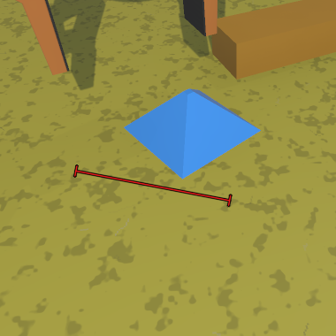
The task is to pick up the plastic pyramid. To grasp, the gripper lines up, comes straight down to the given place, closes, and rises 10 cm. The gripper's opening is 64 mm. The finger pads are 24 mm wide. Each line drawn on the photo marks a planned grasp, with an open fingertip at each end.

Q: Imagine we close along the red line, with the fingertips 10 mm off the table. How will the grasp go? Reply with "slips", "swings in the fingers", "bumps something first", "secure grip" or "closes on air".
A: closes on air
